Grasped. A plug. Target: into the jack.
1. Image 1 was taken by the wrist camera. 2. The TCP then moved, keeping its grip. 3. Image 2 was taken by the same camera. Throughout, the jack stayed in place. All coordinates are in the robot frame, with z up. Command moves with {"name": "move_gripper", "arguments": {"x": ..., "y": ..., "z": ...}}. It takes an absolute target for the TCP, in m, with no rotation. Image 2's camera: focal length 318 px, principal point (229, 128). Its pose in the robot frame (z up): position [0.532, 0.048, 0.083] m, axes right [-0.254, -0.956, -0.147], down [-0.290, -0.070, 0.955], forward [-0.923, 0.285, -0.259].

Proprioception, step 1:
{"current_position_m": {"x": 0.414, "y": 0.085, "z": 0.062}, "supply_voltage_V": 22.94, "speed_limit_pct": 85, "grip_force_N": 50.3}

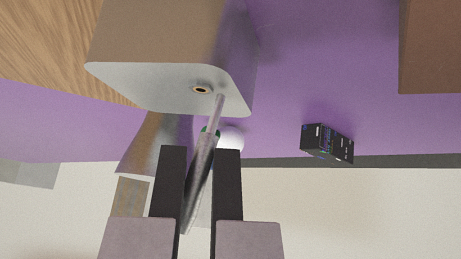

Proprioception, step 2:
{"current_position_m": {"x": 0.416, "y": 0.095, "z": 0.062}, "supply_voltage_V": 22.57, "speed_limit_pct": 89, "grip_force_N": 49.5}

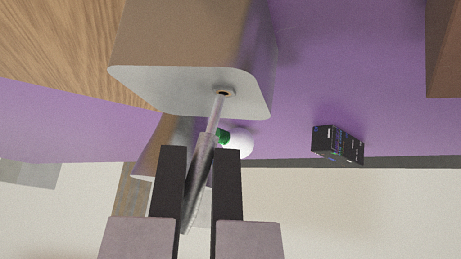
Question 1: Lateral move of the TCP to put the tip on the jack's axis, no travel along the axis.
{"name": "move_gripper", "arguments": {"x": 0.417, "y": 0.094, "z": 0.062}}
